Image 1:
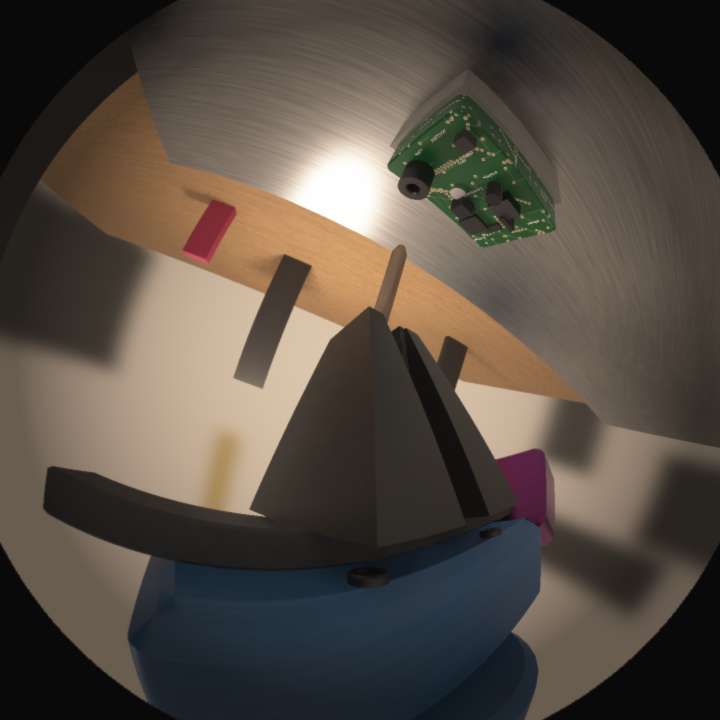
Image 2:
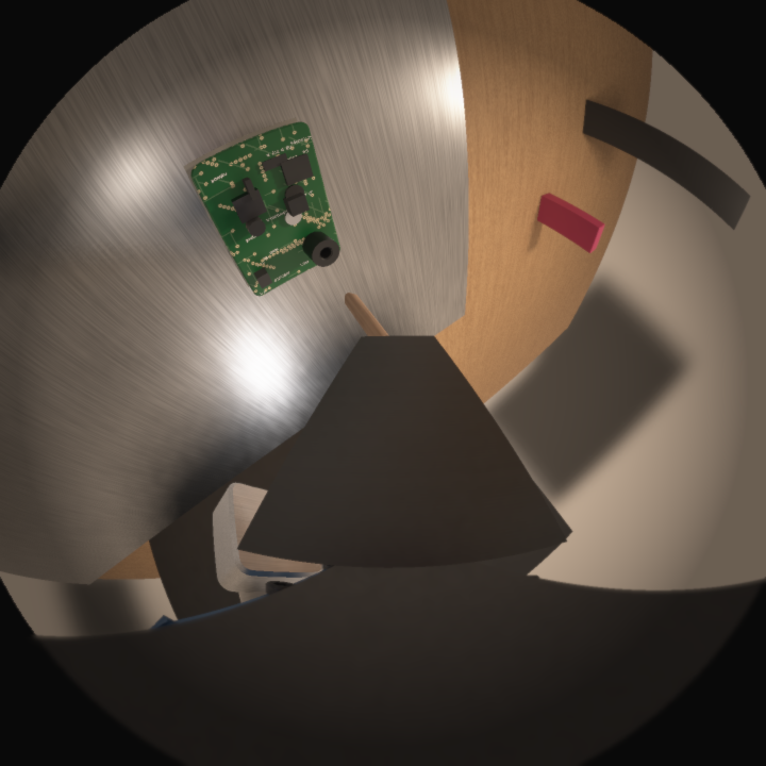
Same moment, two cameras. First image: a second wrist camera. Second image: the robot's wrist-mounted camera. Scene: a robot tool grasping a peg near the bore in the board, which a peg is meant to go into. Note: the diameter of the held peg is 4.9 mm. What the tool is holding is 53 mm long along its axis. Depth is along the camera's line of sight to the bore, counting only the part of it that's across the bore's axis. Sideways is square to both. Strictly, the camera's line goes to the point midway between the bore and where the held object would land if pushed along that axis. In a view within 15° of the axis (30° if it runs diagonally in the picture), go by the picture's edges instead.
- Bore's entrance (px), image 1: [413, 189]
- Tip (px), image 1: [401, 246]
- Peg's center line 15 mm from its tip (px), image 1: [390, 285]
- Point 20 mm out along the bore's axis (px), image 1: [399, 223]
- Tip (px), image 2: [348, 295]
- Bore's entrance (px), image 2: [326, 253]
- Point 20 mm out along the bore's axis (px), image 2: [347, 273]
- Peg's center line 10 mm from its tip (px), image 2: [360, 312]
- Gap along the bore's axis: 32.6 mm
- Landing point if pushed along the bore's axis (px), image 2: [312, 258]
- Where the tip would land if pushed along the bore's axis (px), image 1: [424, 183]

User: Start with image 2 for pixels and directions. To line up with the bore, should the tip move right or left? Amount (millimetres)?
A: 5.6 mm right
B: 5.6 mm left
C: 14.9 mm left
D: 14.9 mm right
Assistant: A

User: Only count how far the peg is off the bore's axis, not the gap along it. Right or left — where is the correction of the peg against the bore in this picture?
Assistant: Right

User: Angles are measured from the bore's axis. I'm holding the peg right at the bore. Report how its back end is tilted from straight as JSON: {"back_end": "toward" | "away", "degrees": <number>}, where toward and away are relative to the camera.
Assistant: {"back_end": "toward", "degrees": 3}
